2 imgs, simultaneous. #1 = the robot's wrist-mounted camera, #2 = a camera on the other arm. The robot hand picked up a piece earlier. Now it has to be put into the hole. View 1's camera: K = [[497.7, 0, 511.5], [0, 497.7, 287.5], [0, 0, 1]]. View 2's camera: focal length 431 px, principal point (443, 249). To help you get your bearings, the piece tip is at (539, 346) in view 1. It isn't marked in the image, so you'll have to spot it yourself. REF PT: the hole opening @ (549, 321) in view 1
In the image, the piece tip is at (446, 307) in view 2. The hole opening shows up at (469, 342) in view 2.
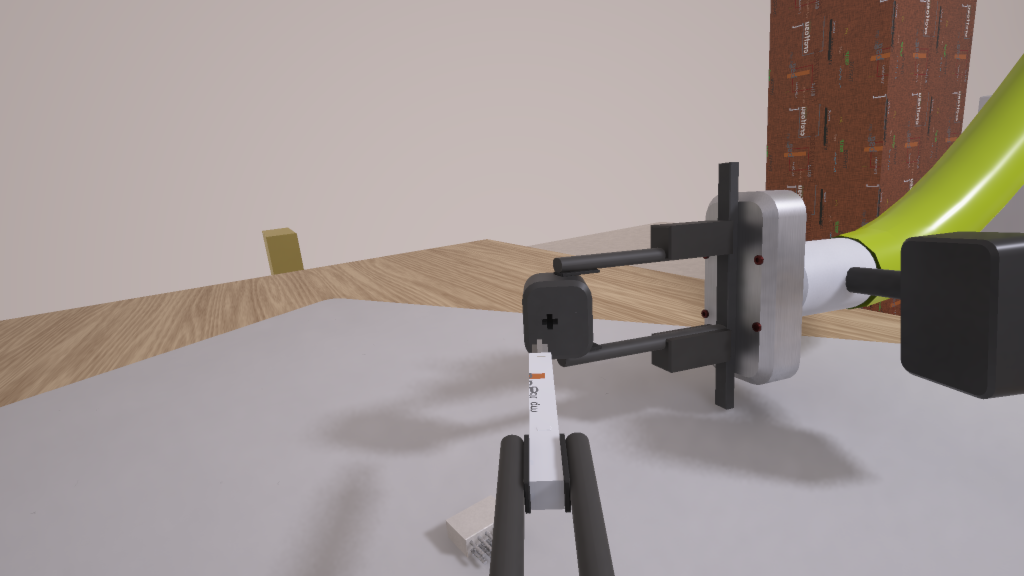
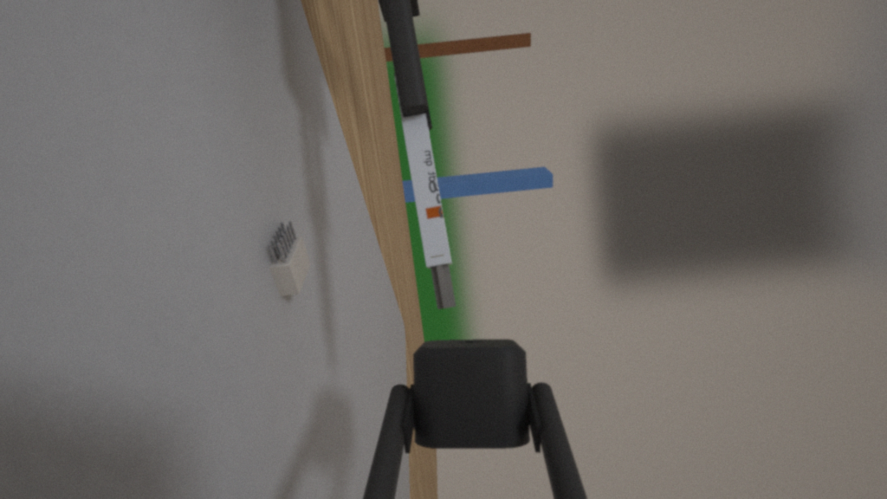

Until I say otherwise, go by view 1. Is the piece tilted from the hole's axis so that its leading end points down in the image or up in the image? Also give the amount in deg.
8 degrees up
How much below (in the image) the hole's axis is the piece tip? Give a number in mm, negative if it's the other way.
7.6
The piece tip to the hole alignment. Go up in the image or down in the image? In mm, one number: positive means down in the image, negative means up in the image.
-7.6
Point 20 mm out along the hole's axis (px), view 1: (551, 333)
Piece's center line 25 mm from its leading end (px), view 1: (541, 375)
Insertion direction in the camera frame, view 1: [0.05, -0.17, 0.98]
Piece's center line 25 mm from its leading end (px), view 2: (434, 238)
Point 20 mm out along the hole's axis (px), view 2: (467, 282)
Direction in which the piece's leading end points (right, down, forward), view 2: [0.17, 0.98, -0.11]
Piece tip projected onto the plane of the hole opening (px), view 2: (447, 341)
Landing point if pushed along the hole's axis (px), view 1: (539, 338)
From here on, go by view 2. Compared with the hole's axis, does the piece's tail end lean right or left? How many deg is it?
9 degrees left
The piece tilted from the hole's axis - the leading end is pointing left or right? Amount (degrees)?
9 degrees right
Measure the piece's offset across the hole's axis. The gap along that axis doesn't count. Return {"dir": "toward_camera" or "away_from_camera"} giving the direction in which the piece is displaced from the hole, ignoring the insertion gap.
{"dir": "away_from_camera"}
